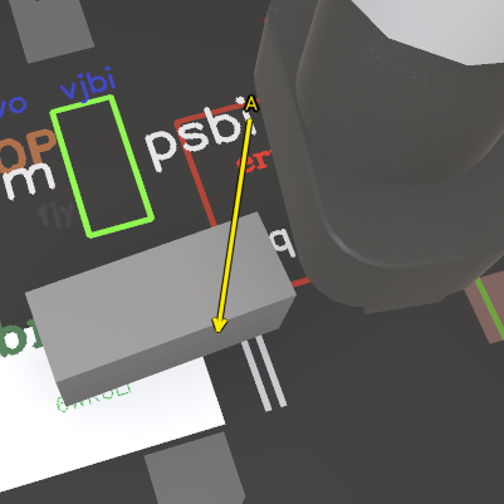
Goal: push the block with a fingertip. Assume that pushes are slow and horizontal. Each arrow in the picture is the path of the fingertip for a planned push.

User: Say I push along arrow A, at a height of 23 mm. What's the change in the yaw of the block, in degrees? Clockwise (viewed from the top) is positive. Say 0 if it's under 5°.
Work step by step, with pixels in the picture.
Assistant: The push goes from (249, 120) to (218, 329).
In the picture, it goes mostly down.
The center of mass is at (159, 311). Projected to the push's height, it's at (159, 306).
The push's line passes right of the center of mass.
Pushing down, right of the center of mass, turns it clockwise.
Answer: 45
